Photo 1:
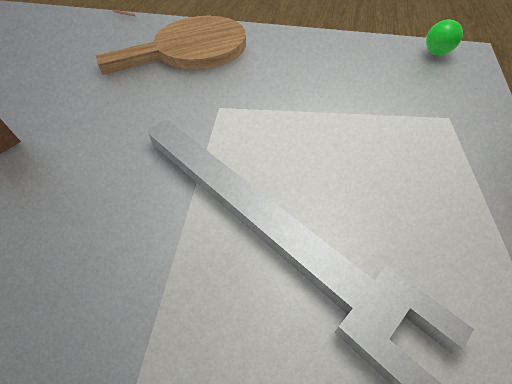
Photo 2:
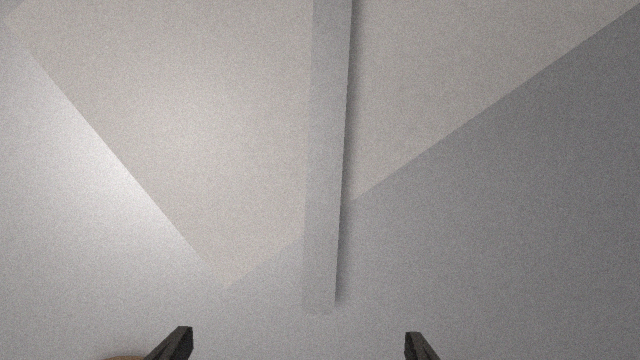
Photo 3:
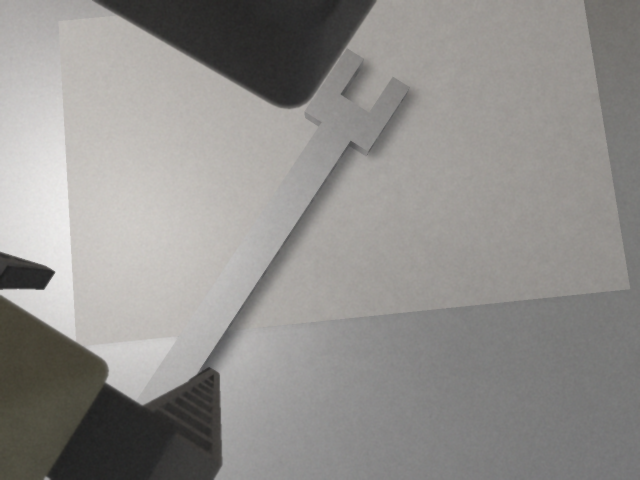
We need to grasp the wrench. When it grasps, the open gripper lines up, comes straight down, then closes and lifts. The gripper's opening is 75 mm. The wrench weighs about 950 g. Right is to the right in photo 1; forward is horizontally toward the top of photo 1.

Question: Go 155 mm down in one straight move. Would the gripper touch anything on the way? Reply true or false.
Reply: false
